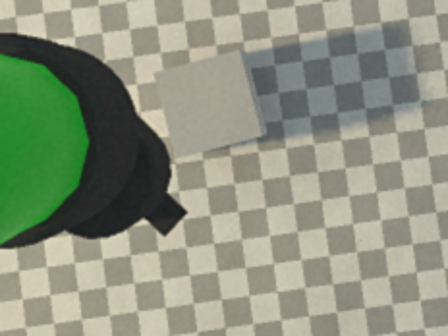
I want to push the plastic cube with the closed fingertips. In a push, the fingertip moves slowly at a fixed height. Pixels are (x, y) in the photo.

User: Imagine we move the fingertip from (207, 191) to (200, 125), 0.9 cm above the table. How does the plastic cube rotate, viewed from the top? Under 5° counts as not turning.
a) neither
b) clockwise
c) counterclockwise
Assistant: b

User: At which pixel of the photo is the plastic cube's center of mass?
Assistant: (212, 103)

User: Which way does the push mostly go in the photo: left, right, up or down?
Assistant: up
